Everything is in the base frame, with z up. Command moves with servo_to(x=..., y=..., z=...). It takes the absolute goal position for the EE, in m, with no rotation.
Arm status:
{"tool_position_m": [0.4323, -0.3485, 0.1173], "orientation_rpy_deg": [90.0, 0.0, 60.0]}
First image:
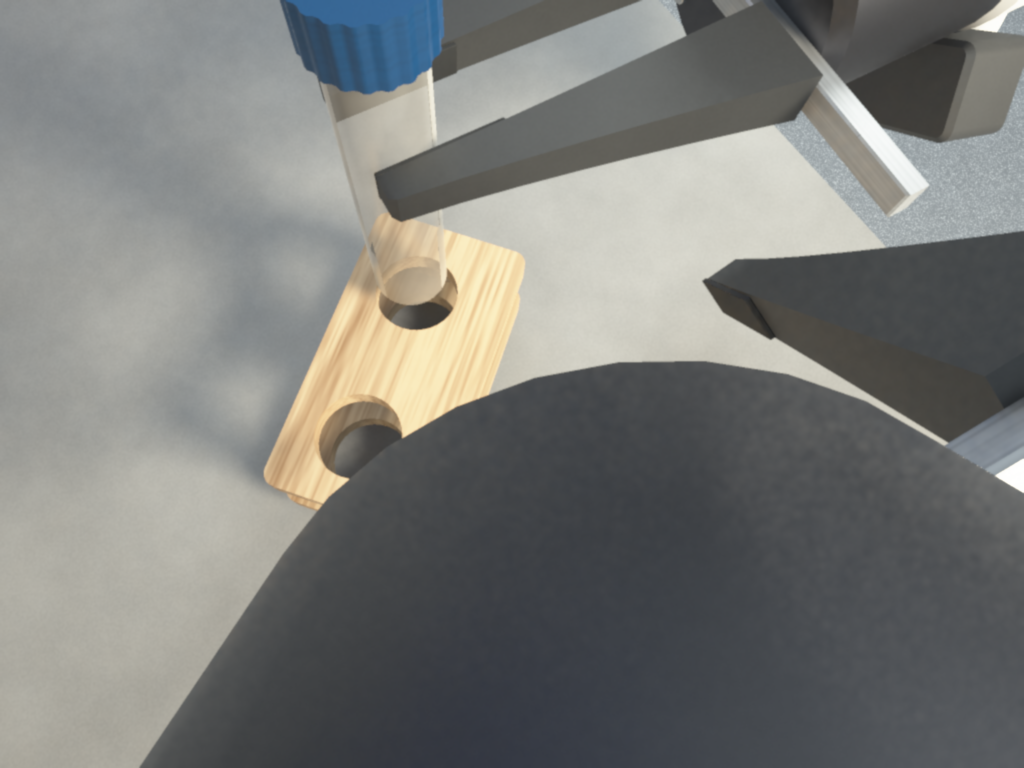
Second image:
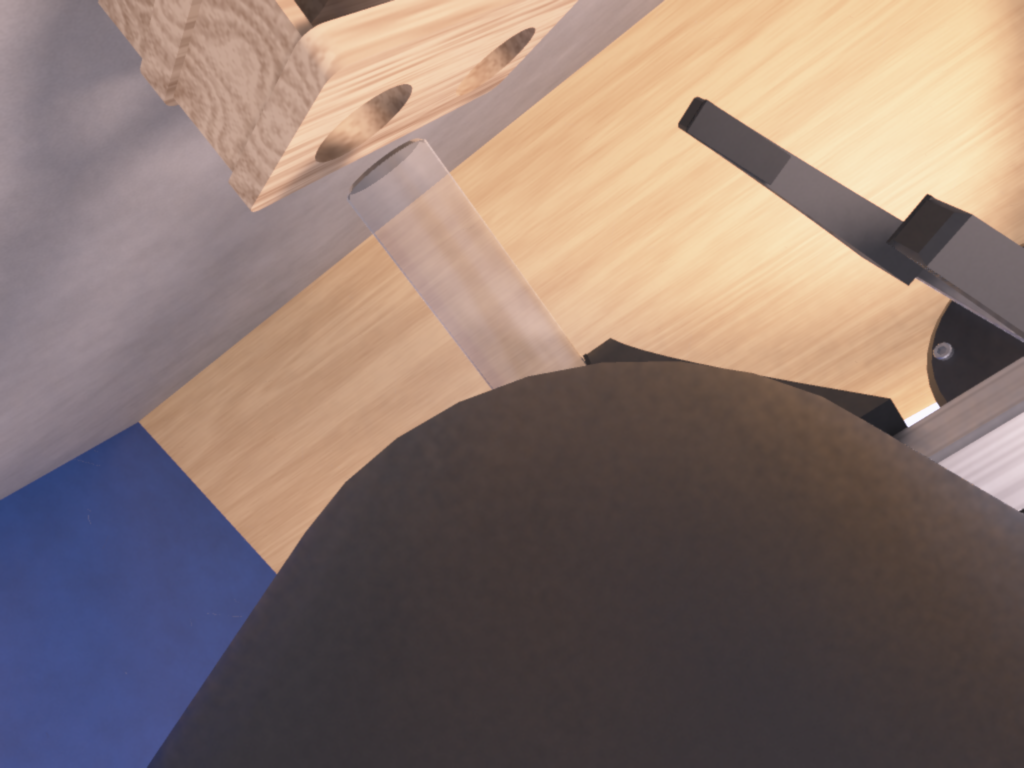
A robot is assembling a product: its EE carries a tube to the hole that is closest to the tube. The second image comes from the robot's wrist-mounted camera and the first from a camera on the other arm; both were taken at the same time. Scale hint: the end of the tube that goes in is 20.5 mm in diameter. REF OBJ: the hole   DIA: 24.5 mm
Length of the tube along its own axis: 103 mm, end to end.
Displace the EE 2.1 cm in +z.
servo_to(x=0.4323, y=-0.3485, z=0.1383)
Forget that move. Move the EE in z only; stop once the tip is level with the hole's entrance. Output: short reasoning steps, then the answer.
Now at [0.4323, -0.3485, 0.1173]
Move by [0.0000, 0.0000, -0.0087]
x: 0.4323 + 0.0000 = 0.4323
y: -0.3485 + 0.0000 = -0.3485
z: 0.1173 - 0.0087 = 0.1086
So: servo_to(x=0.4323, y=-0.3485, z=0.1086)
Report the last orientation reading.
[90.0, 0.0, 60.0]
